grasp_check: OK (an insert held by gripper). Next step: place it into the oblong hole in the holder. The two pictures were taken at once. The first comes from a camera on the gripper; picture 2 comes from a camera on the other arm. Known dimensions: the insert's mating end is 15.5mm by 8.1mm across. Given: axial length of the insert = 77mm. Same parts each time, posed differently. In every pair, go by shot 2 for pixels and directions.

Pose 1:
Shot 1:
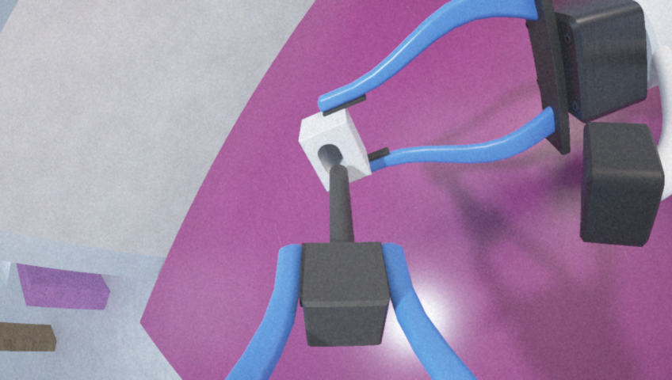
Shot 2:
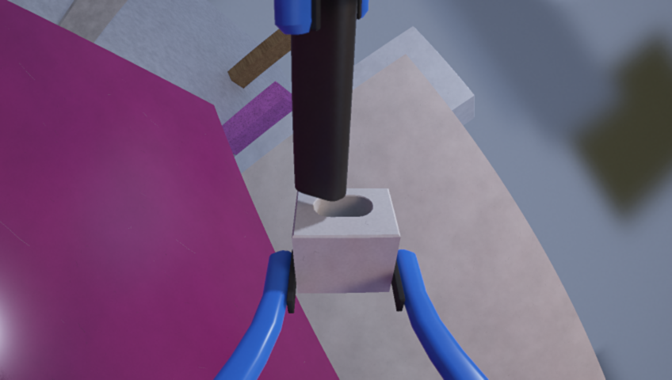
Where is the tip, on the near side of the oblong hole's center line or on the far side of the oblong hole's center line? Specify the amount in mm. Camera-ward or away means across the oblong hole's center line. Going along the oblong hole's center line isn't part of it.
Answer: 0 mm
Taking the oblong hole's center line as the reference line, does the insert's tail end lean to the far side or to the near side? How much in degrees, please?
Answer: 0°
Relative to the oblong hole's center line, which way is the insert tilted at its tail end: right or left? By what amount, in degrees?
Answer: right, 1°
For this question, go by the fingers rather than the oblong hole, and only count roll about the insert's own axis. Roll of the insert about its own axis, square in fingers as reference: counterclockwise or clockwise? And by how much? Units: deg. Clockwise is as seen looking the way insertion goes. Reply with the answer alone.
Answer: counterclockwise, 1°
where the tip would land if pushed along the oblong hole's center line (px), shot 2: (320, 204)
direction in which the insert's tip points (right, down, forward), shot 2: [-0.03, 0.82, 0.58]

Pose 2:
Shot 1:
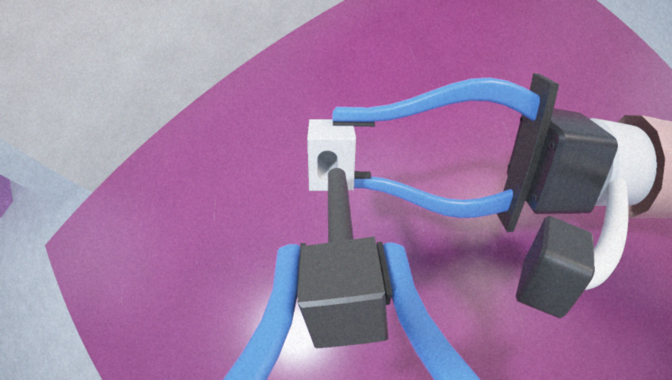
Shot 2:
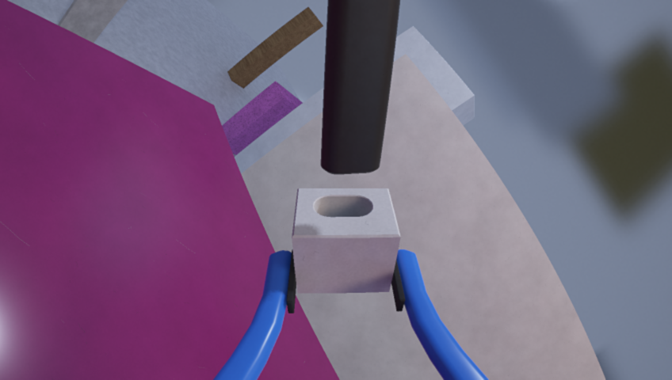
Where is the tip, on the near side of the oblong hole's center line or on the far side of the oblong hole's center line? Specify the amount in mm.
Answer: near side, 4 mm
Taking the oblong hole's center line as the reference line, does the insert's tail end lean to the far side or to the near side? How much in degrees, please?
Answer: far side, 1°
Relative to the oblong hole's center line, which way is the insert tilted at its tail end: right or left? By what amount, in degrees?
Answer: right, 2°
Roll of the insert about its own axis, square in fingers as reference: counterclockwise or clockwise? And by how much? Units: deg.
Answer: counterclockwise, 9°
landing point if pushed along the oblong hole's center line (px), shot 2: (347, 215)
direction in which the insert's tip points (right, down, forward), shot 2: [-0.06, 0.82, 0.57]

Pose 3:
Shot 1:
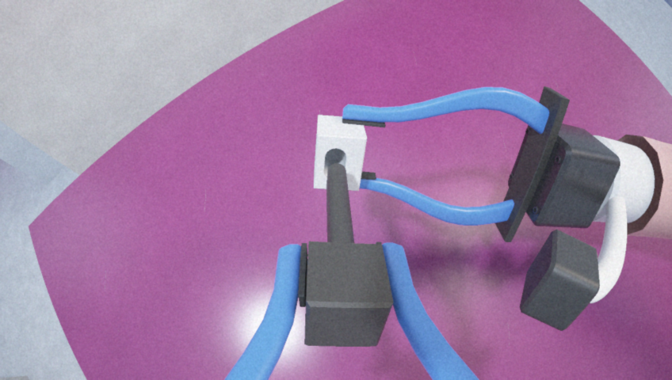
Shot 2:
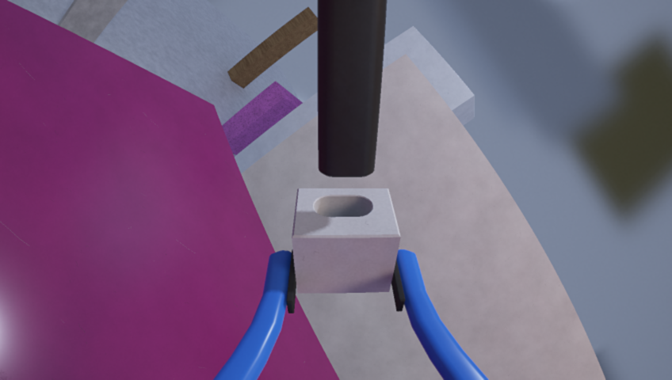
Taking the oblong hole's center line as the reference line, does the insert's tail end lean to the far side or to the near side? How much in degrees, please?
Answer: 0°
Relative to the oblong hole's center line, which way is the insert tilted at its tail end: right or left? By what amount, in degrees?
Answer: 0°
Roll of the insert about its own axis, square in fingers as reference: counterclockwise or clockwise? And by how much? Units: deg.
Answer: clockwise, 5°
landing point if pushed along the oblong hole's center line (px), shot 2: (344, 205)
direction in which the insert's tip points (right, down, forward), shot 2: [-0.02, 0.81, 0.58]
